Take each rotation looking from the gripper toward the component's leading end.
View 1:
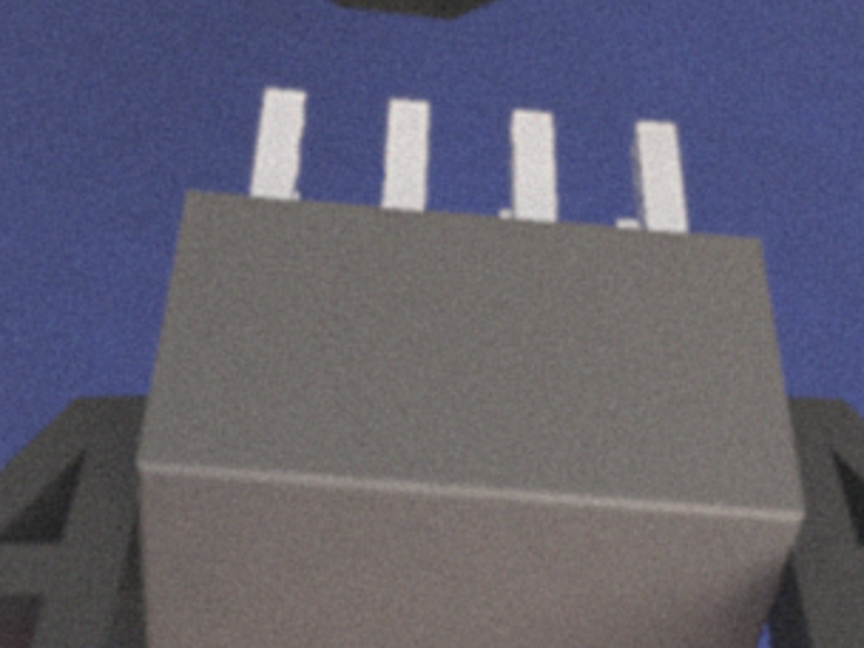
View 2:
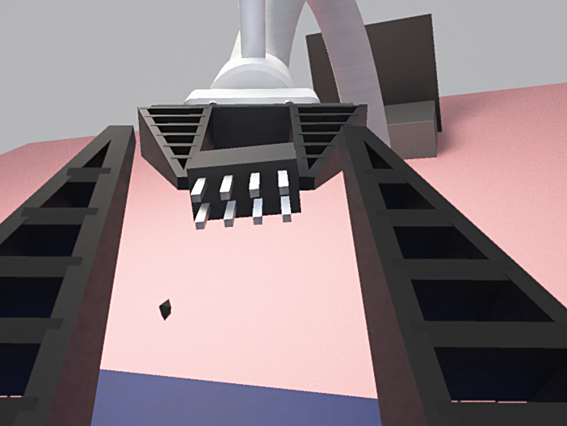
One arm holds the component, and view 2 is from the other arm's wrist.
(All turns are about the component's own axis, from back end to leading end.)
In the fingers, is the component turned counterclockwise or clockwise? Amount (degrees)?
Clockwise, 6 deg
